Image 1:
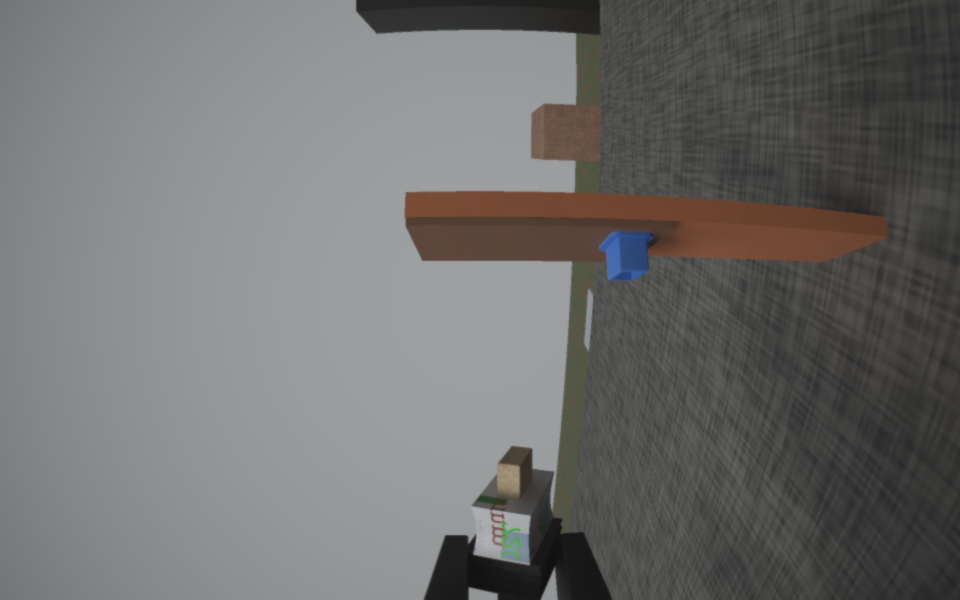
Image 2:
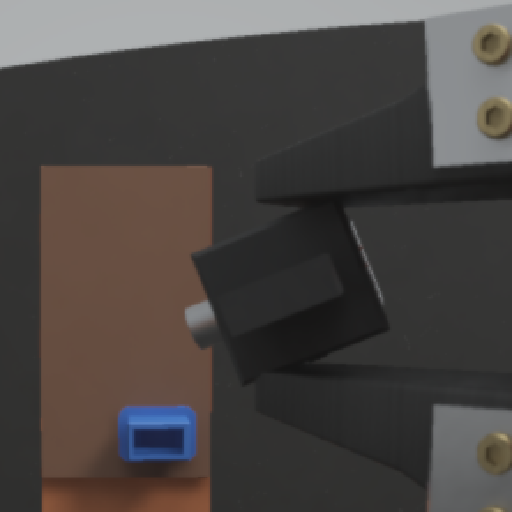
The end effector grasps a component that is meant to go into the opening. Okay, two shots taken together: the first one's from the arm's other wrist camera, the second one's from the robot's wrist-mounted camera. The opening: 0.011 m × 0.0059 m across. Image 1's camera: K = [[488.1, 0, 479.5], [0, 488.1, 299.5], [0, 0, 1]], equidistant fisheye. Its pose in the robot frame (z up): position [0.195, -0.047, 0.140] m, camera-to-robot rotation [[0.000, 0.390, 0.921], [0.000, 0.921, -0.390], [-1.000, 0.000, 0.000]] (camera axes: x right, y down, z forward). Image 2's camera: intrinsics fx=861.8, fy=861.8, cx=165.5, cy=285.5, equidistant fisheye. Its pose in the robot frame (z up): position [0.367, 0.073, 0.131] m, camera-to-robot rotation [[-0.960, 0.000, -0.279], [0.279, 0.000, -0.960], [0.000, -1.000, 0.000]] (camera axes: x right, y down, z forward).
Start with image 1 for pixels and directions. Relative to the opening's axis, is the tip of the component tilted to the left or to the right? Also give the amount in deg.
Right, 1°
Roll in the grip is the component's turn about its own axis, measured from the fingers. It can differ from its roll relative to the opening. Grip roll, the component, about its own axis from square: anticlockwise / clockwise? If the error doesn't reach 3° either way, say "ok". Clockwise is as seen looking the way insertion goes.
Anticlockwise
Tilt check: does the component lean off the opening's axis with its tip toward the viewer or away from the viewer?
Toward
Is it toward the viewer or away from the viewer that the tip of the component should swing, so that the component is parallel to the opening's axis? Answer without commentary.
Away
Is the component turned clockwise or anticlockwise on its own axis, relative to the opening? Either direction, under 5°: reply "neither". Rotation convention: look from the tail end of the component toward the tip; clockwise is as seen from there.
Anticlockwise
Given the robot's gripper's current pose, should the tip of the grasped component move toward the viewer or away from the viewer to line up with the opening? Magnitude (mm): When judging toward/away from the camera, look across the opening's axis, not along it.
Away, 30 mm
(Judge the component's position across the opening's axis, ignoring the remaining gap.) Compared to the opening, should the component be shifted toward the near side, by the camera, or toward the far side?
Toward the far side, 30 mm.
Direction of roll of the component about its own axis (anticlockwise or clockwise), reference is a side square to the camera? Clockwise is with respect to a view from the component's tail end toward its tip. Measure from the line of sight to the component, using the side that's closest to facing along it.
Anticlockwise
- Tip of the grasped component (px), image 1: (515, 455)
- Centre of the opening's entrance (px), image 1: (627, 276)
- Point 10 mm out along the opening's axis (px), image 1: (629, 310)
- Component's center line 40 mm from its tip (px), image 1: (515, 590)
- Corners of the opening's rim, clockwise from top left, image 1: (612, 279), (623, 271), (643, 272), (631, 279)
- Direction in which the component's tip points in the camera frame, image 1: [-0.03, -0.99, -0.12]
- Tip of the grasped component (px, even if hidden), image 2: (308, 284)
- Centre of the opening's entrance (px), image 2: (158, 441)
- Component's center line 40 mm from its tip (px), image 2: (283, 294)
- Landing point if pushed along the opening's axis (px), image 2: (265, 284)
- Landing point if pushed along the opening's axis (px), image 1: (514, 254)
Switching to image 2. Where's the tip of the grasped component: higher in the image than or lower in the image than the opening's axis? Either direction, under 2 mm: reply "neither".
Higher
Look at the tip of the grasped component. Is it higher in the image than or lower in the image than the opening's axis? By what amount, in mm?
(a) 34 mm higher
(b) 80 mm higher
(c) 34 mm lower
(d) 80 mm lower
a
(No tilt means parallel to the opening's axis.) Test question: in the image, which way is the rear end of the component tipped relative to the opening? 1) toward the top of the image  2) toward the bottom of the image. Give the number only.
2
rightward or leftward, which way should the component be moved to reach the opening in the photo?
leftward
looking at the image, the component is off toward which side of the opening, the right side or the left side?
the right side
